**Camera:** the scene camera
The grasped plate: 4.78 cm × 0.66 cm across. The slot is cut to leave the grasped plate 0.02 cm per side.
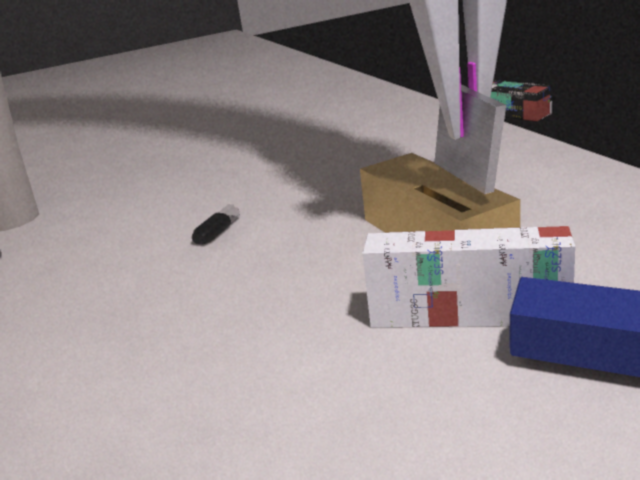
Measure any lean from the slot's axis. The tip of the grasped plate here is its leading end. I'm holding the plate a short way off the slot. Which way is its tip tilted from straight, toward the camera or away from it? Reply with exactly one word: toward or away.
away
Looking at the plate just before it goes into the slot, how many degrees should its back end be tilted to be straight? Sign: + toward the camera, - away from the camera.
-3°
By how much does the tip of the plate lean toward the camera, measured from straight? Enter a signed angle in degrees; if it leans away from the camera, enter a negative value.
-3°
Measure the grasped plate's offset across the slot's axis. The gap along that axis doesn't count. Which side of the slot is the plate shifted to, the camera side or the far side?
The far side, 3.7 mm.
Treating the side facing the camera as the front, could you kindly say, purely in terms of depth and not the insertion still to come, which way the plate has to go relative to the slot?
Toward the front
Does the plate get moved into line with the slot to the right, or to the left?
left
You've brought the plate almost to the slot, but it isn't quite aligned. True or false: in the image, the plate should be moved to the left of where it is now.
True
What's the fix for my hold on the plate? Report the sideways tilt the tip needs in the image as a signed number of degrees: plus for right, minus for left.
8°
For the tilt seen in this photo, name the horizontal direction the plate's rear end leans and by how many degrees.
Right, 8°
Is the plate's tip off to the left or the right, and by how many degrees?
The left, 8°
